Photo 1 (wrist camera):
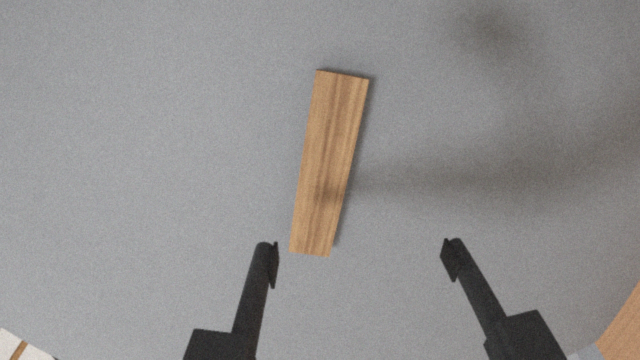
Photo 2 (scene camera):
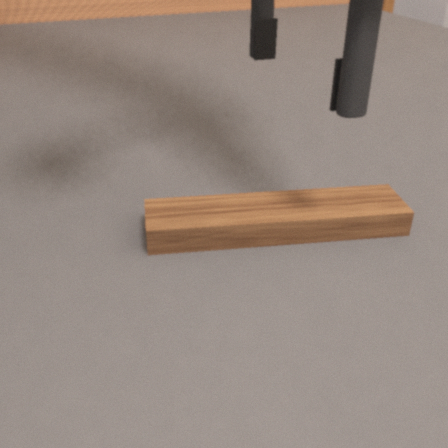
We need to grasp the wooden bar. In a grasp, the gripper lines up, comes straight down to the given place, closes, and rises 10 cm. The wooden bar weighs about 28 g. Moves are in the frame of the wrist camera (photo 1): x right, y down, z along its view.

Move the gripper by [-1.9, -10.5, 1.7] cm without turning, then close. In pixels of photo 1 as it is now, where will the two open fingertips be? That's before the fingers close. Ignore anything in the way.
[252, 56] and [394, 55]

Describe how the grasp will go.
The fingers miss it, and close on air.
